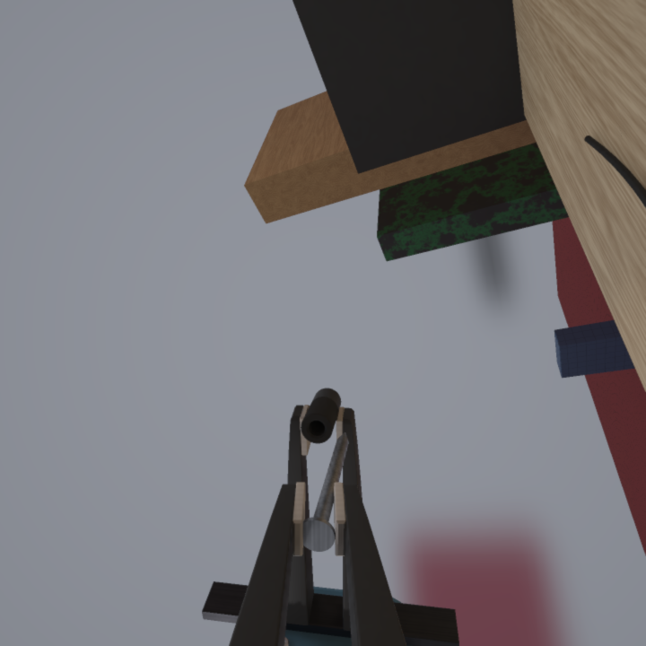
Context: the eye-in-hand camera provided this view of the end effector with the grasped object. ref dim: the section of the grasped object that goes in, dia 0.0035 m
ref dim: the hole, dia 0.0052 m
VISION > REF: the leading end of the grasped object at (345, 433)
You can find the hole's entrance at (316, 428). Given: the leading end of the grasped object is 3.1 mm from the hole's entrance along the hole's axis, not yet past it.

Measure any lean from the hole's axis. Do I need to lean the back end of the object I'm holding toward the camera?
Yes.
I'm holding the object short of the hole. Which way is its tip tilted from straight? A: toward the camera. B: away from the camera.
A
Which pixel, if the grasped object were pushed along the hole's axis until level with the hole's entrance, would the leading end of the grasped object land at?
(345, 429)
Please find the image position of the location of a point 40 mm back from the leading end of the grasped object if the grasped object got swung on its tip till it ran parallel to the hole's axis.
(327, 506)
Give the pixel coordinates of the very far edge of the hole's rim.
(314, 436)
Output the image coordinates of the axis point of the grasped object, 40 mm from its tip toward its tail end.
(320, 522)
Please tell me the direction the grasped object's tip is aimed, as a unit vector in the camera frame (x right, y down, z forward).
[0.18, -0.27, 0.95]
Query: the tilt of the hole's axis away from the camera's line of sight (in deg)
24°
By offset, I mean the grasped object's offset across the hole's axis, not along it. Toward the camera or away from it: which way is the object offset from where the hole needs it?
Toward
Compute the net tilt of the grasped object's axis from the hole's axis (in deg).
6°
